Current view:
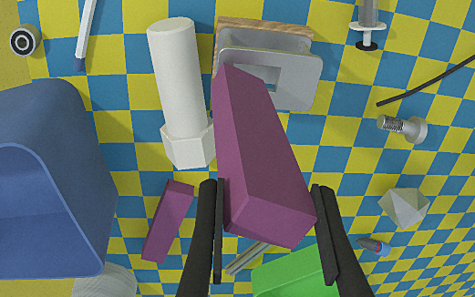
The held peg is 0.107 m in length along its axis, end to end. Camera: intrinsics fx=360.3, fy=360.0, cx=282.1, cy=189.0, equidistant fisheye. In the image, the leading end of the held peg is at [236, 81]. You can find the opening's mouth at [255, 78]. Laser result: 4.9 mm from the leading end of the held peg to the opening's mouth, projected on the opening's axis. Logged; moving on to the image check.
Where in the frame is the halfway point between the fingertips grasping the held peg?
[267, 187]
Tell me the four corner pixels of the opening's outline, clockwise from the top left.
[234, 63], [280, 68], [275, 92], [231, 89]
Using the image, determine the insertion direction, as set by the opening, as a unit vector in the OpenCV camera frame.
[-0.14, -0.70, 0.70]
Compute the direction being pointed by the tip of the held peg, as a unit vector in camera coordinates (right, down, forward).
[-0.20, -0.63, 0.75]
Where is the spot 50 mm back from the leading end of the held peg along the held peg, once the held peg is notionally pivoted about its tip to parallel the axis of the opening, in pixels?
[242, 137]
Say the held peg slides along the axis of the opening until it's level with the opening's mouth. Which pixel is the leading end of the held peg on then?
[236, 77]
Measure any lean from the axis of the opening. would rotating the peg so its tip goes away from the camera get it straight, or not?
no
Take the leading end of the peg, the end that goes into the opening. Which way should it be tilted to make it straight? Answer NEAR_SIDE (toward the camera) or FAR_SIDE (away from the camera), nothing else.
NEAR_SIDE
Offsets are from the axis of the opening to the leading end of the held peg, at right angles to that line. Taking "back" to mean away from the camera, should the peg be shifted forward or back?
back
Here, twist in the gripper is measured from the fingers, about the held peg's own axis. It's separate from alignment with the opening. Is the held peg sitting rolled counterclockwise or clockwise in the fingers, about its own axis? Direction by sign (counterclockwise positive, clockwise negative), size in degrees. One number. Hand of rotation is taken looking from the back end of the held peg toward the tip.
-23
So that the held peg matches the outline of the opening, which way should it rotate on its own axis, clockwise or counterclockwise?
counterclockwise
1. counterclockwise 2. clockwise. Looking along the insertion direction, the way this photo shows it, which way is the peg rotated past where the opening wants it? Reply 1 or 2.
2
